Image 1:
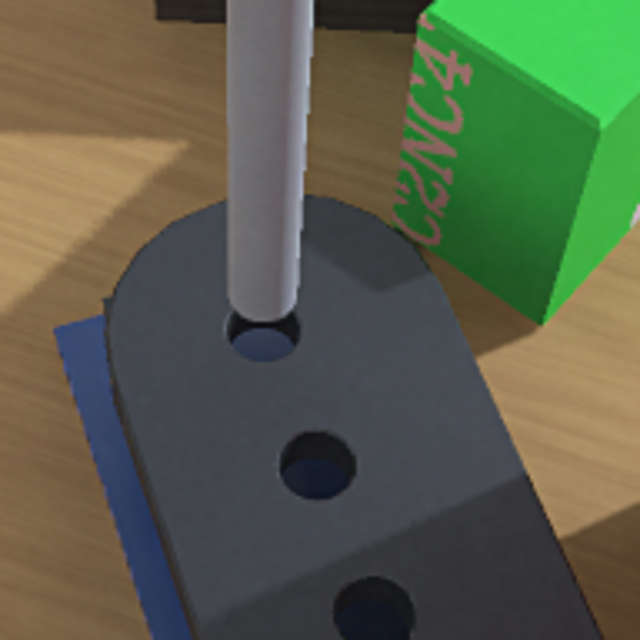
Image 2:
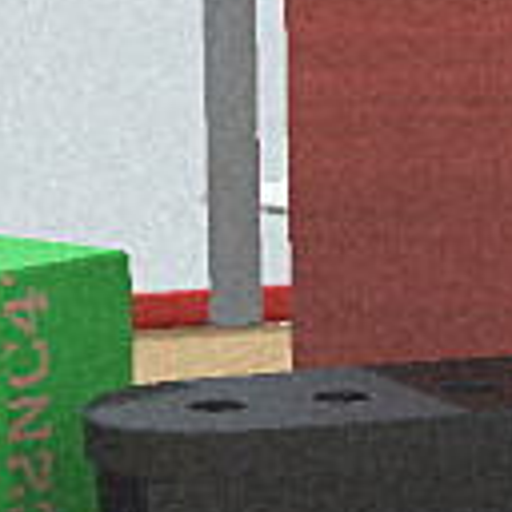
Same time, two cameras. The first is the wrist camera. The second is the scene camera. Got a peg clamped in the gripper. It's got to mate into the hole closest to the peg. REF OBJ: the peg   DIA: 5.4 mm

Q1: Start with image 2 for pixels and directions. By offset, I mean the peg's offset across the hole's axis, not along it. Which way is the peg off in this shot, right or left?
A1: It's off to the right.

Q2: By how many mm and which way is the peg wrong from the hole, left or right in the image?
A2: 2 mm right

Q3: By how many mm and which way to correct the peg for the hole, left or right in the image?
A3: 2 mm left
